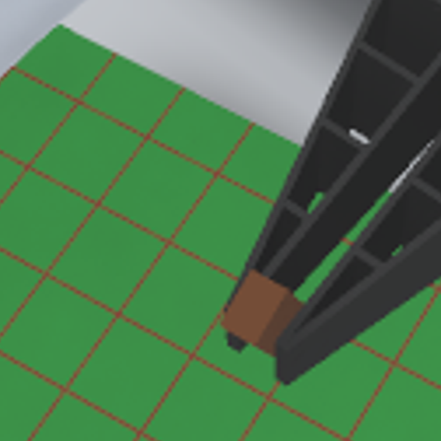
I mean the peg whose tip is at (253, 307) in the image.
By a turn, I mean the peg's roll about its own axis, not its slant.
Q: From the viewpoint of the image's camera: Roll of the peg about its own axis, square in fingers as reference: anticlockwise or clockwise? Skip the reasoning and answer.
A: Anticlockwise
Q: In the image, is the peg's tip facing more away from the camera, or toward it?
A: Toward
